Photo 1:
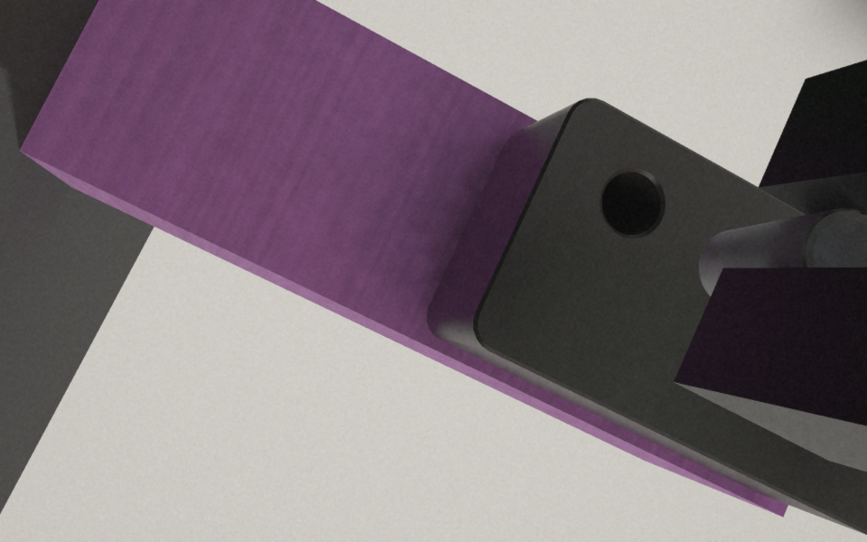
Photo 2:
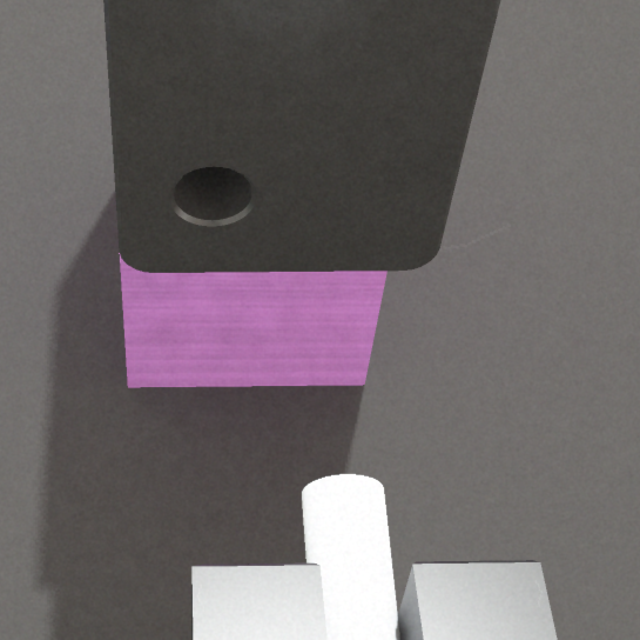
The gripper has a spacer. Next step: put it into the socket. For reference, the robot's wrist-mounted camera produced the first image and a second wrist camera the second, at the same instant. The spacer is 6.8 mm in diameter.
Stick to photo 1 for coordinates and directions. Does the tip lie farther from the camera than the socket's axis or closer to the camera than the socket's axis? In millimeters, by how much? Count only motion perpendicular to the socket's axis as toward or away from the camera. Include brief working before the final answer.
Photo 1: tip at x=735, y=268, socket at x=632, y=203
Photo 2: tip at x=342, y=492, socket at x=213, y=197
Let g be the gap along the axis, d the offset away from photo 1's camera, and s the offset downward in photo 1
s ≈ 7.7 mm
In photo 1 it looks 7.6 mm out along the axis: 0.43 g + 0.9 d - 0.07 s = 7.6
In photo 2 it looks 24.7 mm out along the axis: 0.73 g - 0.59 d - 0.34 s = 24.7
Solving: g = 32.3 mm, d = -6.4 mm
Final answer: 6.4 mm closer
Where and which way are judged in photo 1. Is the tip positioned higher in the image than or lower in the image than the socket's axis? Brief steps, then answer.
Tip at x=735, y=268, socket at x=632, y=203
Gap along the axis ≈ 32.2 mm
Pushed straight in, it lands at x=592, y=272
Its miss has a component of 64.3 px down in the image
Scale that way ≈ 8.31 px/mm
Offset = 64.3 / 8.31 = 7.7 mm
Final answer: lower
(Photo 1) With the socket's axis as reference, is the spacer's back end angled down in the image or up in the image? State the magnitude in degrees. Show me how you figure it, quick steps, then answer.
Tip at x=735, y=268
10 mm back along its center line: x=796, y=261
If it were straight, that would be at x=804, y=266
The difference has a component of 5.7 px up in the image
At about 13.02 px/mm, that's 5.7 / 13.02 = 0.4 mm
Its back end leans asin(0.4 / 10) = 2° that way, so its tip points down in the image
Final answer: 2 deg up
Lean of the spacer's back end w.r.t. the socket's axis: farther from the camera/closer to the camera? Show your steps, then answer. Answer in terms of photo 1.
If it were straight, the spacer would be seen about 31° from end-on
It's seen about 26° from end-on
Its back end leans 31 - 26 = 5° closer to the camera, so its tip points farther from the camera
Final answer: closer
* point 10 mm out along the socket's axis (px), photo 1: x=671, y=195
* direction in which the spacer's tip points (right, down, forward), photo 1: [-0.15, 0.05, 0.99]
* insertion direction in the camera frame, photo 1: [-0.22, 0.01, 0.98]
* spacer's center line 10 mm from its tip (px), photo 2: x=353, y=610
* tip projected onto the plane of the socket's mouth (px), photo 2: x=312, y=204
